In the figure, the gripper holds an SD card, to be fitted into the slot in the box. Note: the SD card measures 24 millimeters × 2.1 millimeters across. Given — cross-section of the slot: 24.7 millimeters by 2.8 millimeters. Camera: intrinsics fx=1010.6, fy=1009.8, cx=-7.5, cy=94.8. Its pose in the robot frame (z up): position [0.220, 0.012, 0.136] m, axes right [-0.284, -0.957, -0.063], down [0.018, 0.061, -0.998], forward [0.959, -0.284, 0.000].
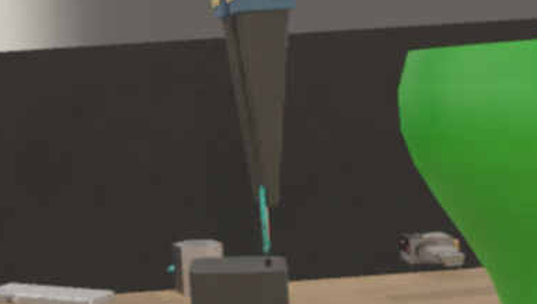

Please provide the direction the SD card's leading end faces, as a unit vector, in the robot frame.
[0.00, 0.00, -1.00]

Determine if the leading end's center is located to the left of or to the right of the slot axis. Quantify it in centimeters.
0.0 cm

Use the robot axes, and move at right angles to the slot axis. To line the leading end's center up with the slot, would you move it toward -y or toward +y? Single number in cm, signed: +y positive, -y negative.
0.2

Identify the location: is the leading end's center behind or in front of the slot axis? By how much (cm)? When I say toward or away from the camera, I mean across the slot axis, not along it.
Hard to tell from this view: somewhere between 0.4 cm in front and 1.3 cm behind. I'd look again from closer, or from another side.

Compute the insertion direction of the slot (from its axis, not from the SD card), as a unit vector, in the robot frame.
[0.00, 0.00, -1.00]

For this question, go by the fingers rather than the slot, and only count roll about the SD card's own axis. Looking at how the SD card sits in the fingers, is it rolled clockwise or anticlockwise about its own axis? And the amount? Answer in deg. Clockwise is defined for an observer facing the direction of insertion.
Clockwise, 18°
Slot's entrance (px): (268, 262)
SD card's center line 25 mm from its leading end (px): (263, 200)
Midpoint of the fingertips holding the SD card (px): (266, 205)
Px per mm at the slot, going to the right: 2.0
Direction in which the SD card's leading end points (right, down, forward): [0.06, 1.00, 0.00]
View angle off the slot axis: 80°
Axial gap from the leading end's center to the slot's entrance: 0.6 cm
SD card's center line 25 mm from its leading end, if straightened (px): (263, 200)
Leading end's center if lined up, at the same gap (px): (267, 250)
